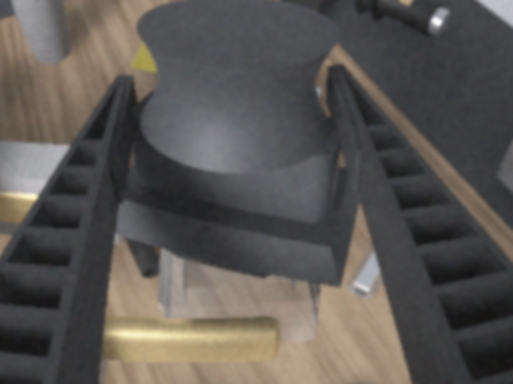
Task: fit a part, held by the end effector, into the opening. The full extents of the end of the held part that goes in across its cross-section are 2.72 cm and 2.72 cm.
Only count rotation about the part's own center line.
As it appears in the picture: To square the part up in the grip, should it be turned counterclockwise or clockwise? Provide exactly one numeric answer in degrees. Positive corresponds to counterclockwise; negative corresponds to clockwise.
20
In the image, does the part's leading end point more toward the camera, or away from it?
Away
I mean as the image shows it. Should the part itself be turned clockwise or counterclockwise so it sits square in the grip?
Counterclockwise
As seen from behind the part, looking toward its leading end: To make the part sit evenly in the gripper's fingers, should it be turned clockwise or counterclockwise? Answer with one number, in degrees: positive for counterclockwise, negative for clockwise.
20
